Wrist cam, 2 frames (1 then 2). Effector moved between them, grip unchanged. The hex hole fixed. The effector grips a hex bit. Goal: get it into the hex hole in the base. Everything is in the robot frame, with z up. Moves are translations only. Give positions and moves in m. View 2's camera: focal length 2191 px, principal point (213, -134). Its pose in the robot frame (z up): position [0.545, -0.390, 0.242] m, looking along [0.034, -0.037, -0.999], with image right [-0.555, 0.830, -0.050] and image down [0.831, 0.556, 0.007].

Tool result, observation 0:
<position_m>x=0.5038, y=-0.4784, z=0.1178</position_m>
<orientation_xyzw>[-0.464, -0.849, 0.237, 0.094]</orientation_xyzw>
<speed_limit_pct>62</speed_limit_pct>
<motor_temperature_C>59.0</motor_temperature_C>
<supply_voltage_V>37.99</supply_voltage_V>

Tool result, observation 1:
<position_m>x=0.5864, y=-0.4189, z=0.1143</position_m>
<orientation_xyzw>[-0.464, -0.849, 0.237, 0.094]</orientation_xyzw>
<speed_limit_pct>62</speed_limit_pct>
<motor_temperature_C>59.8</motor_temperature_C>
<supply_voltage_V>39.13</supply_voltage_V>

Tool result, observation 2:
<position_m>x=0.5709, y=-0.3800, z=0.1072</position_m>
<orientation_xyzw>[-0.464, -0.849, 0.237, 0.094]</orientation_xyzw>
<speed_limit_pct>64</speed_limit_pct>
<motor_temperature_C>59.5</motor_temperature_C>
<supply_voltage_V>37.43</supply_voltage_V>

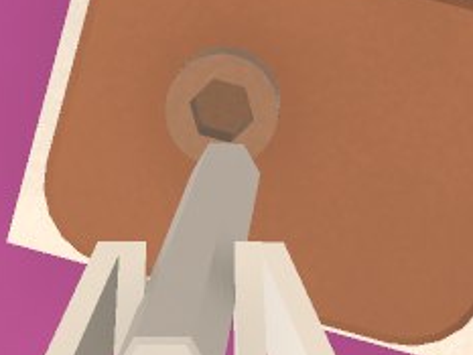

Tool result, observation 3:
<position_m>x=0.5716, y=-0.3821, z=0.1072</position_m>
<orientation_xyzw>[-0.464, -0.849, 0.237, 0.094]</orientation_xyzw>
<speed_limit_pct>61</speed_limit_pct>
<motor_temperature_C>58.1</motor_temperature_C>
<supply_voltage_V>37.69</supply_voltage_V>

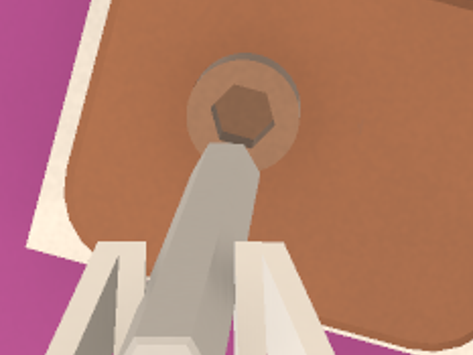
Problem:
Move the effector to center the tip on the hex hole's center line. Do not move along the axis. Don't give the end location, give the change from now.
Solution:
x=-0.0009, y=-0.0003, z=0.0000

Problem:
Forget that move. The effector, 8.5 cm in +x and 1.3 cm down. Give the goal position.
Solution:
x=0.6566, y=-0.3821, z=0.0942

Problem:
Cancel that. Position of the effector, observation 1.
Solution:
x=0.5864, y=-0.4189, z=0.1143
